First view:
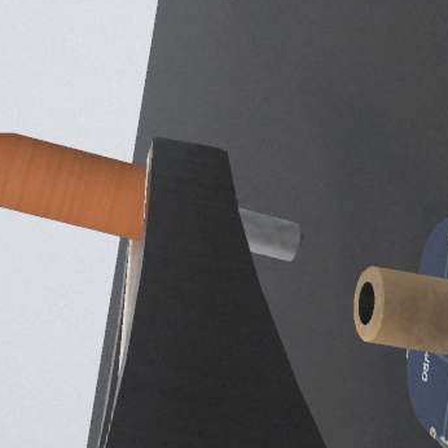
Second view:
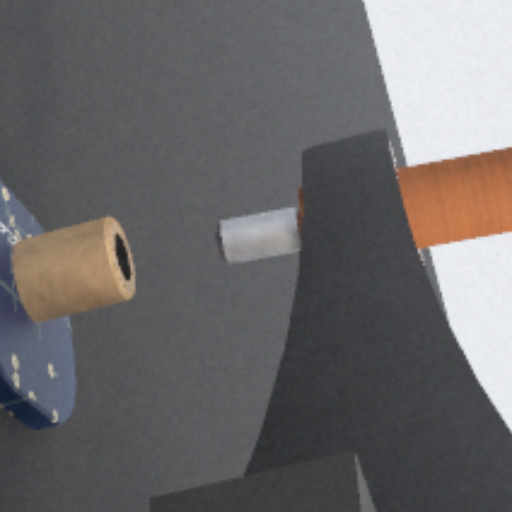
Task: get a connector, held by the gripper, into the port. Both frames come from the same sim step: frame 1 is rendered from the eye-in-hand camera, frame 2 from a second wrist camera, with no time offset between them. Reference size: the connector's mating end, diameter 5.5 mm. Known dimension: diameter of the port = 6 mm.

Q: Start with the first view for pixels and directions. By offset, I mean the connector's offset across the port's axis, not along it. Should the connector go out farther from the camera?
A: No
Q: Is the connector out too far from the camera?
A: Yes
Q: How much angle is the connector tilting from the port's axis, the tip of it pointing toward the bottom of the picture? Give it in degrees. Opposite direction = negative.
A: 4
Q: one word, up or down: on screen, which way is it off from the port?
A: up
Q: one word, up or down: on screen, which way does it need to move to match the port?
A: down
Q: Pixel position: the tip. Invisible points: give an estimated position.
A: (298, 243)
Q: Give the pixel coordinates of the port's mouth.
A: (366, 303)
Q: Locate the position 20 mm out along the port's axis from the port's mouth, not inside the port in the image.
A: (229, 280)
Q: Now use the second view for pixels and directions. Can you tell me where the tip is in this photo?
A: (218, 243)
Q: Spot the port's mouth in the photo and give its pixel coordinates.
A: (122, 257)
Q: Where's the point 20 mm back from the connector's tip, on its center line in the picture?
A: (378, 214)
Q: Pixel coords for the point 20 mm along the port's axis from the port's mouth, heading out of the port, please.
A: (281, 215)
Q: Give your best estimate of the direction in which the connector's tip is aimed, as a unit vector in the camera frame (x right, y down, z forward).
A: [-0.98, 0.19, 0.10]
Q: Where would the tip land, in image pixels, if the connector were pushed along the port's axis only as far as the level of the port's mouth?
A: (137, 264)
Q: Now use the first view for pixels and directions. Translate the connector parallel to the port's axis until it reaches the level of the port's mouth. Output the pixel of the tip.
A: (369, 255)
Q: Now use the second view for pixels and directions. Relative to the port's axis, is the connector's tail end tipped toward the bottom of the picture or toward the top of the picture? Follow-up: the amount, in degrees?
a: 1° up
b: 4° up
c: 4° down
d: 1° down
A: c
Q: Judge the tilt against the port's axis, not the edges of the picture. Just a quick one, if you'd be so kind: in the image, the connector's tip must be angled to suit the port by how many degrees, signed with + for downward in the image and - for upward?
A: +4°
